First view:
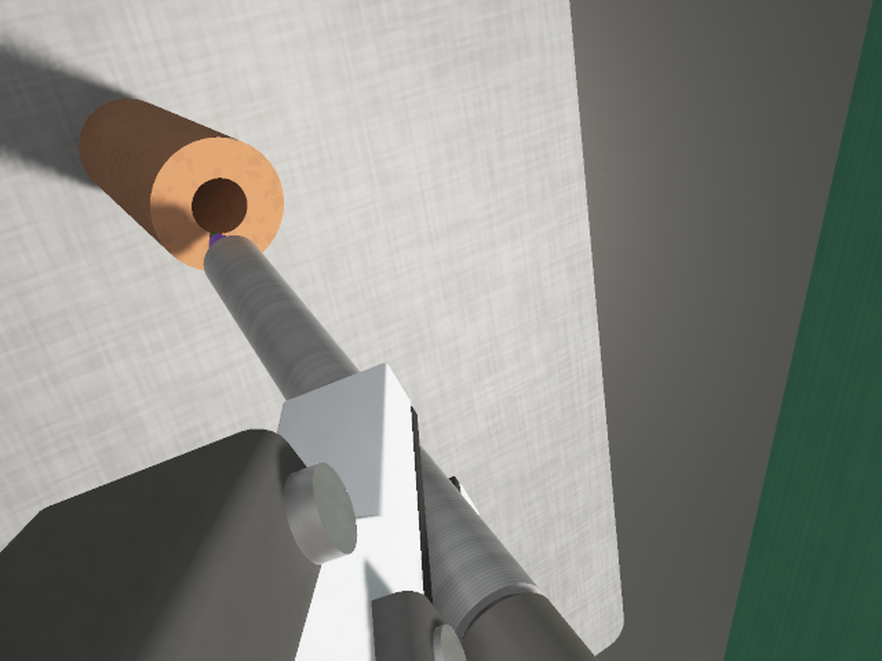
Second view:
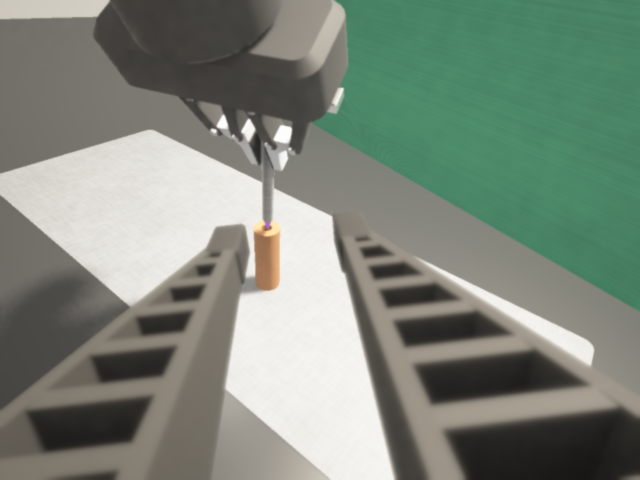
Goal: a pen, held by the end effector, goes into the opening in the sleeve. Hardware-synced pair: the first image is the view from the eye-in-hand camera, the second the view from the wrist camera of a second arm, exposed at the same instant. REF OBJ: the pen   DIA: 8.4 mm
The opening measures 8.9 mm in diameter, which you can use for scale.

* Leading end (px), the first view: (212, 234)
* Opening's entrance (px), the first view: (220, 206)
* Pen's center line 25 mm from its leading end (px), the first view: (260, 299)
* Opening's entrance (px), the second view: (266, 227)
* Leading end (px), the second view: (267, 229)
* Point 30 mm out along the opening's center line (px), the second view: (266, 195)
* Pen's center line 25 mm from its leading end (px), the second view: (267, 205)
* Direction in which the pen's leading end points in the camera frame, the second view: [-0.10, 0.70, 0.71]
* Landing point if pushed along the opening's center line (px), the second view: (267, 231)
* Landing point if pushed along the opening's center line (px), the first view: (210, 233)
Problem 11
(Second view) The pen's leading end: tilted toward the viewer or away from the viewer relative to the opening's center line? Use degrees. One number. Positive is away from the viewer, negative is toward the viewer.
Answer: 7
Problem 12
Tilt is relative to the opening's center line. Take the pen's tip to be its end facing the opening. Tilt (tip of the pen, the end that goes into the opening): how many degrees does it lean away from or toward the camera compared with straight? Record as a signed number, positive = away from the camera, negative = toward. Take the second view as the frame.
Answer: 7°
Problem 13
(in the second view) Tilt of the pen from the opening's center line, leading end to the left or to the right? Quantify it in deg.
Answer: 1° left
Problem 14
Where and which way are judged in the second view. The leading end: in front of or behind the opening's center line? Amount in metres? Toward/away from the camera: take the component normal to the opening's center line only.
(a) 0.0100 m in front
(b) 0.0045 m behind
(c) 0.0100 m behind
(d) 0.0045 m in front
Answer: d
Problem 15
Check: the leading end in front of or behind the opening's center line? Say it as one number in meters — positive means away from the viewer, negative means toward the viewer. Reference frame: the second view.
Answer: -0.0045
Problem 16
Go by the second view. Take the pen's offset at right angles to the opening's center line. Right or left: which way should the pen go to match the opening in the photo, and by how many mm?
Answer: Left, 0.7 mm
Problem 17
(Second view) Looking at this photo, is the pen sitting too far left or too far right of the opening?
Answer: It's sitting too far right.
